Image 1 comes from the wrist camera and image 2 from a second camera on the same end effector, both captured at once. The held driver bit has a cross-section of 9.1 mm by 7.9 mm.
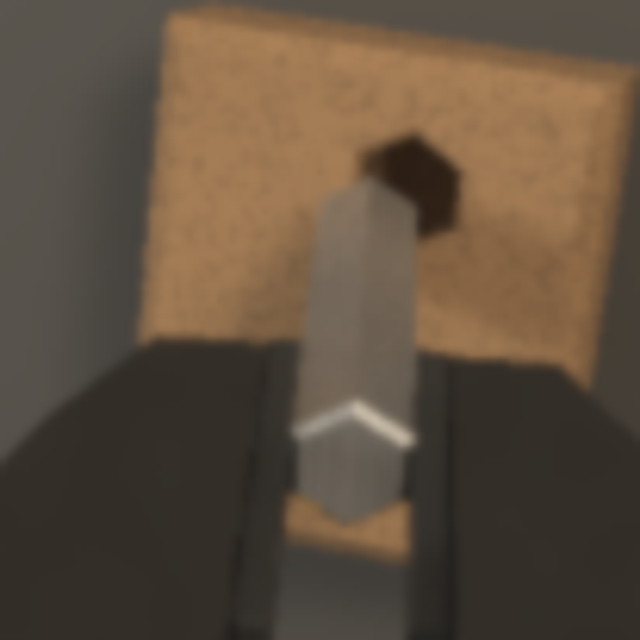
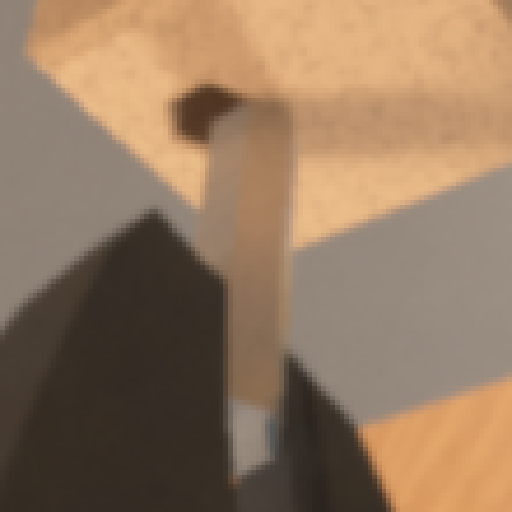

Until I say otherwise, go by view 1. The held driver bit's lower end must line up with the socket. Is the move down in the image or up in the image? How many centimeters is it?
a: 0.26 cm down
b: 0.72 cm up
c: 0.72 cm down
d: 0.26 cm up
d
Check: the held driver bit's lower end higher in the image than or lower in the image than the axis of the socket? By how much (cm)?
0.26 cm lower
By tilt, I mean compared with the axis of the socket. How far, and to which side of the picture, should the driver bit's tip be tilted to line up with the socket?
11° to the right
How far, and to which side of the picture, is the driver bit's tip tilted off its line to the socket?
11° to the left
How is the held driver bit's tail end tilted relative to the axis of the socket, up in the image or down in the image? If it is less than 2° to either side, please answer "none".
down
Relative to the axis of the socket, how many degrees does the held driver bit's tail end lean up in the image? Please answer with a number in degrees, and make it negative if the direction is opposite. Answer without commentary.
-10
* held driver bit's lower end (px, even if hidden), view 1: [366, 226]
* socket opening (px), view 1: [407, 193]
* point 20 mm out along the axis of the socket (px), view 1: [351, 238]
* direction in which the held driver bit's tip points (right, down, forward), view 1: [0.02, -0.46, 0.89]
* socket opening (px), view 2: [214, 121]
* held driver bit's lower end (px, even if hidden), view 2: [256, 136]
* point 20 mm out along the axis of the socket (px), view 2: [197, 285]
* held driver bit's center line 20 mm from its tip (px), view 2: [242, 258]
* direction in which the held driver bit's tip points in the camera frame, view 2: [0.07, -0.51, 0.86]
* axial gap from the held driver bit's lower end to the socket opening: 0.12 cm
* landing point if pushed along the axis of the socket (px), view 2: [256, 127]
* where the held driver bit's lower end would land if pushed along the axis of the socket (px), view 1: [369, 224]
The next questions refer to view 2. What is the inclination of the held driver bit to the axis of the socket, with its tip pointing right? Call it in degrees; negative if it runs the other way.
+1
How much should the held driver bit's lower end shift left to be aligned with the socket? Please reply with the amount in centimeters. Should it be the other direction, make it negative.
+0.42
